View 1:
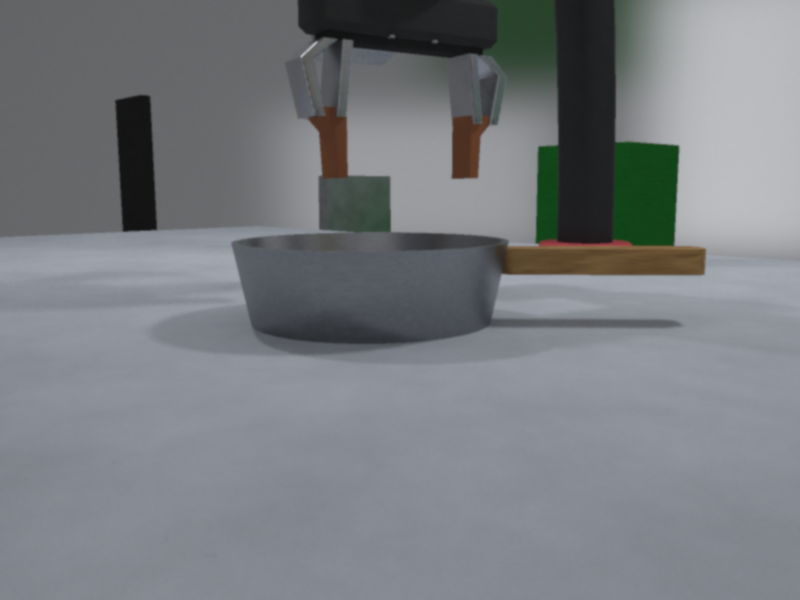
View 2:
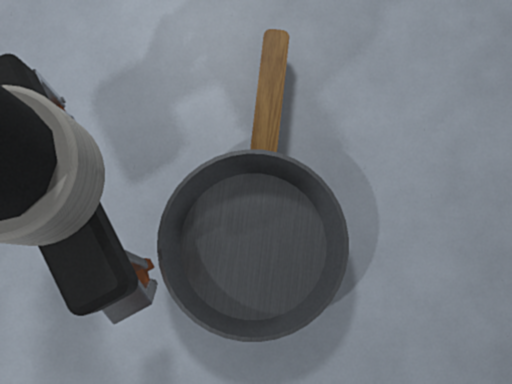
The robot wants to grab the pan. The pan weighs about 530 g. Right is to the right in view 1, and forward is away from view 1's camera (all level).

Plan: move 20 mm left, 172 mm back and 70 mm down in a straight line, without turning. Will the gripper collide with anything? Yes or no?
Yes
